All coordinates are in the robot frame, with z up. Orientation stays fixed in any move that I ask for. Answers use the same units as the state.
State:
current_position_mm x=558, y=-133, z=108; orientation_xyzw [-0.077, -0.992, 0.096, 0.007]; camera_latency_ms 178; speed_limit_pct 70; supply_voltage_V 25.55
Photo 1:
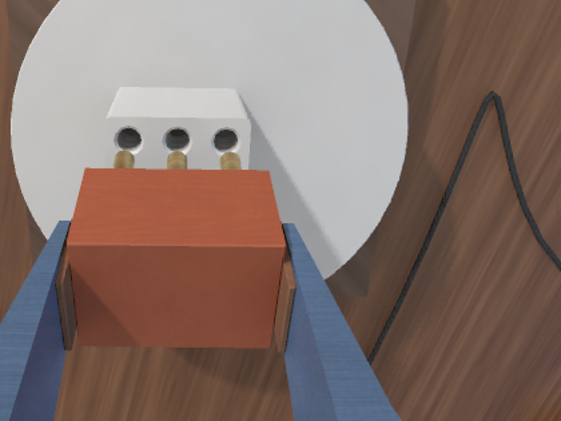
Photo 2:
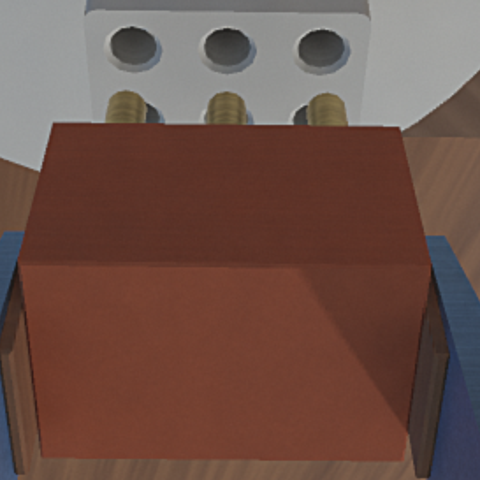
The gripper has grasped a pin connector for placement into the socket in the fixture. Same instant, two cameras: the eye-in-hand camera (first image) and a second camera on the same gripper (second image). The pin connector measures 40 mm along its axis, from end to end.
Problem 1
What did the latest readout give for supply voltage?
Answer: 25.55 V
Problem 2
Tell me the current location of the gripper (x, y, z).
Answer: x=558, y=-133, z=108
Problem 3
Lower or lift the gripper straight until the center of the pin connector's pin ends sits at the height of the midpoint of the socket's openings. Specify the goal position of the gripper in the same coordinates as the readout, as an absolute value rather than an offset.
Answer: x=558, y=-133, z=95
